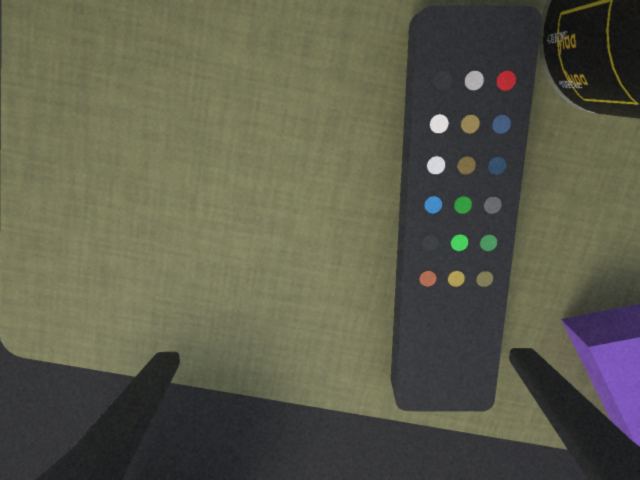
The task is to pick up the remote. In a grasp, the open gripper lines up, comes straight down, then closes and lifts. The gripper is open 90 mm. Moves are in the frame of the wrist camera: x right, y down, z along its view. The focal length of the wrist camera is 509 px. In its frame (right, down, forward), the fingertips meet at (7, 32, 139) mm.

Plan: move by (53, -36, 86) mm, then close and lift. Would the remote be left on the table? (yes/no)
no
